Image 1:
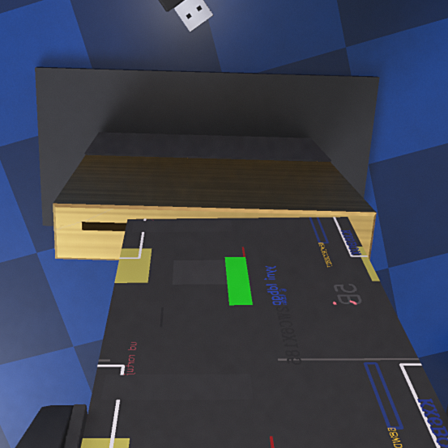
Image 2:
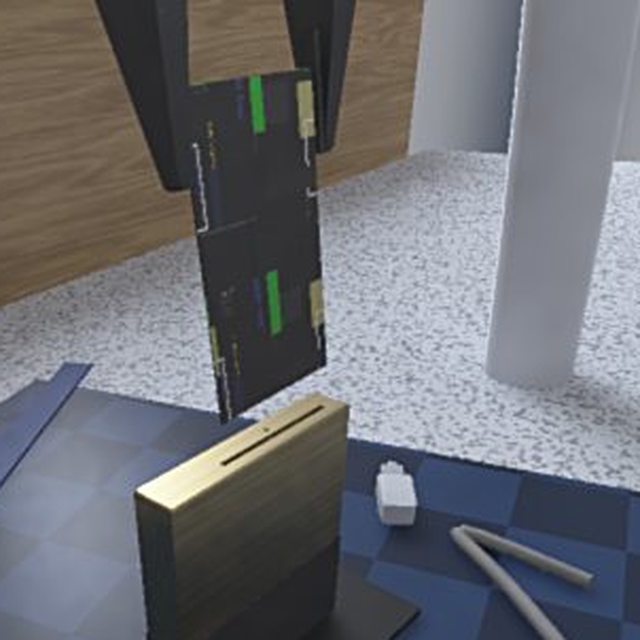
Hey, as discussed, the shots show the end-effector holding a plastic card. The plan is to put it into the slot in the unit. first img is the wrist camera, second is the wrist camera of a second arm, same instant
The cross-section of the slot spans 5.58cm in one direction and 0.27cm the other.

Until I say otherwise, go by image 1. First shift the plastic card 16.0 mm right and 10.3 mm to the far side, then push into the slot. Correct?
No. That move goes the wrong way. Swing the plastic card's rear end 8° to the near side, pivoting on its tip. Turn it 3° clockwise, as seen from its rear end. Shift the plastic card 16.0 mm left and 10.3 mm to the far side. Then guide it straight in.
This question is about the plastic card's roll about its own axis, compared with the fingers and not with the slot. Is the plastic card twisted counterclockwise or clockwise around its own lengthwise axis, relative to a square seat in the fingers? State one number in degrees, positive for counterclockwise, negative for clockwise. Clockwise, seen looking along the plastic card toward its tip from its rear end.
0
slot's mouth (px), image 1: (177, 228)
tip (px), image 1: (237, 219)
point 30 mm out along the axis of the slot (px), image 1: (175, 271)
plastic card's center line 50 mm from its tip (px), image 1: (256, 353)
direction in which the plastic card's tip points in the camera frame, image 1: [0.02, -0.45, 0.89]
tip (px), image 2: (277, 393)
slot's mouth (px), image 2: (275, 433)
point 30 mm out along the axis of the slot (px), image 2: (277, 352)
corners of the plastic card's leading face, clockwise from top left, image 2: (223, 423), (322, 366), (325, 366), (226, 423)
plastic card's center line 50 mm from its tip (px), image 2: (262, 223)
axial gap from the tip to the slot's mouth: 24.6 mm
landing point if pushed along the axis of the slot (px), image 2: (275, 461)
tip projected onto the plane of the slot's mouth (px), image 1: (230, 190)
